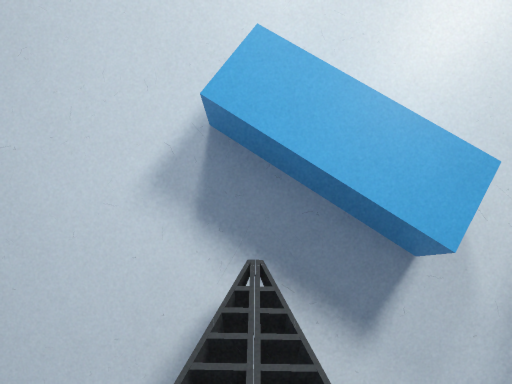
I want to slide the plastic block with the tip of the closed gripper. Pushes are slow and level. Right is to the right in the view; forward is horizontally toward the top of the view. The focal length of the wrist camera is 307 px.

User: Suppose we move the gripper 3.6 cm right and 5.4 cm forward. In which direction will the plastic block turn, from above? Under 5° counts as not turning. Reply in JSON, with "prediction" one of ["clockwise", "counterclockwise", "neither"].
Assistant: {"prediction": "neither"}

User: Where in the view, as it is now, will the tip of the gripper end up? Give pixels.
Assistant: [333, 147]

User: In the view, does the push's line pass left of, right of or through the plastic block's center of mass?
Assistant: Through it
